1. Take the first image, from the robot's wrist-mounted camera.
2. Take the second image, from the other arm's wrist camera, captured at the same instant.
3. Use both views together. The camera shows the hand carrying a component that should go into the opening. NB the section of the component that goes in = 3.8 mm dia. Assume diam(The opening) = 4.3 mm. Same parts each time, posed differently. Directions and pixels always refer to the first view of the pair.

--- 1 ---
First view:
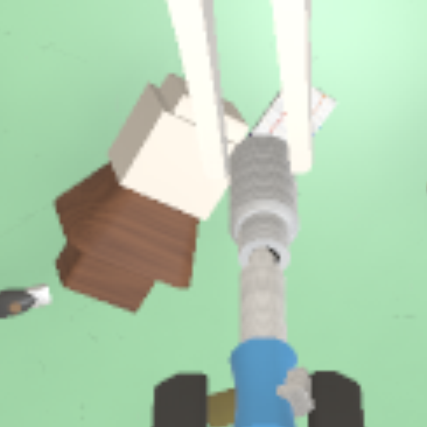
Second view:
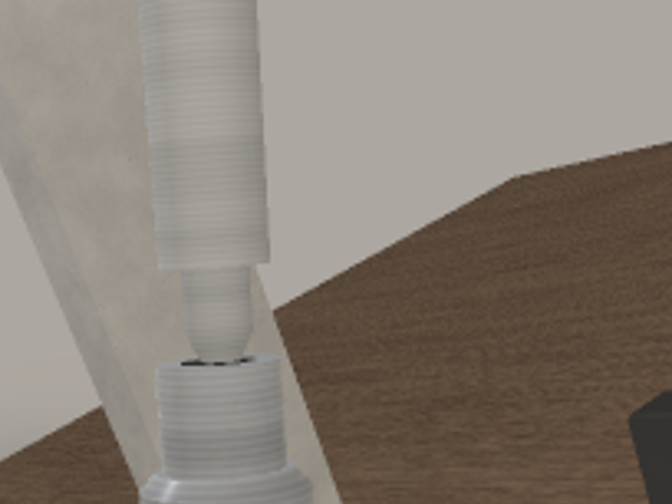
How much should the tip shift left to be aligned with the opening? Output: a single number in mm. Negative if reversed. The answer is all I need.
0
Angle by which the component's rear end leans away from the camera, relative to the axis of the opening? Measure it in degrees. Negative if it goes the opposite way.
0
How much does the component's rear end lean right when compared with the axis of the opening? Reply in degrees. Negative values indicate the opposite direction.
0
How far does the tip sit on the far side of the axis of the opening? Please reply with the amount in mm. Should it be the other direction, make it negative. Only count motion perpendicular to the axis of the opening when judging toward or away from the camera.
-1
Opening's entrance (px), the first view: (264, 258)

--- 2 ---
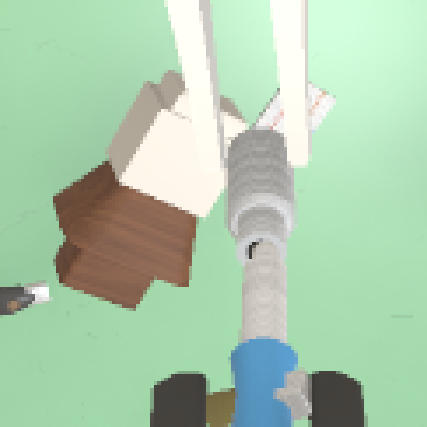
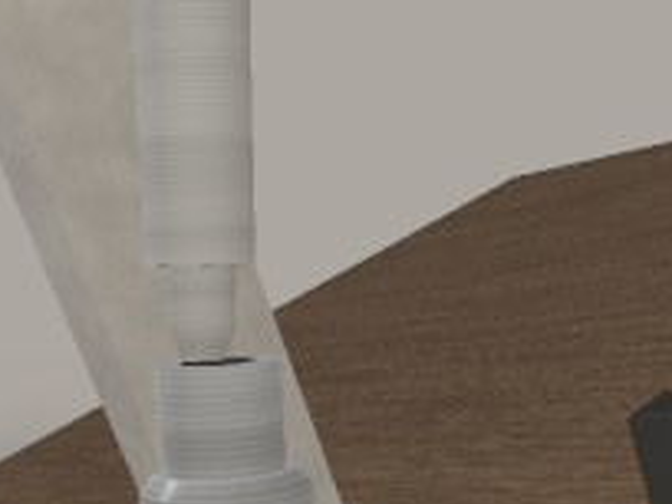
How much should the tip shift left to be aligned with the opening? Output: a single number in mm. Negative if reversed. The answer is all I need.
+1
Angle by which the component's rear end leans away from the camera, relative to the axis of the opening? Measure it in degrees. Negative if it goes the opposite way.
+3
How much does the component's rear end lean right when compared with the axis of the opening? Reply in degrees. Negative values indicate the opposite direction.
-2
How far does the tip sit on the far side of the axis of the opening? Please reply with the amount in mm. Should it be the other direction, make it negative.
-1
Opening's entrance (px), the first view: (261, 252)
